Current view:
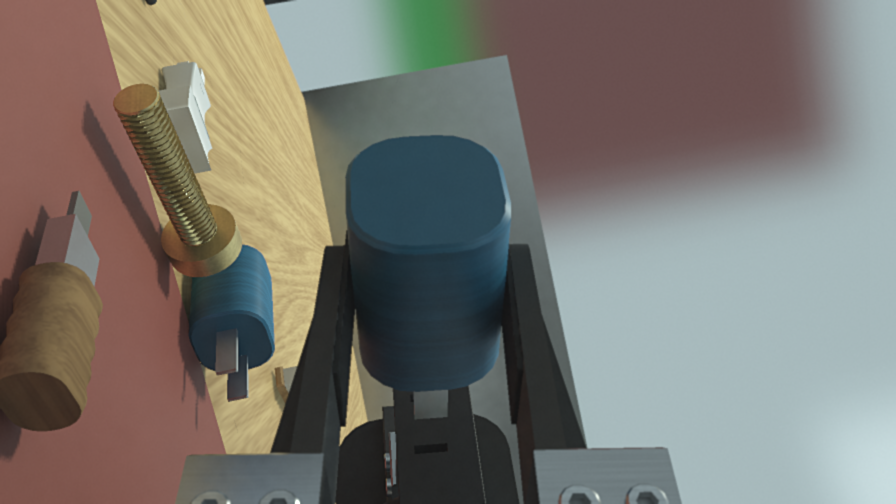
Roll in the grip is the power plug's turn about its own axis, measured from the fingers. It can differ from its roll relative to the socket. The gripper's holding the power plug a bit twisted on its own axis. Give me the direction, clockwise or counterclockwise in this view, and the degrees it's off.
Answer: Counterclockwise, 4°
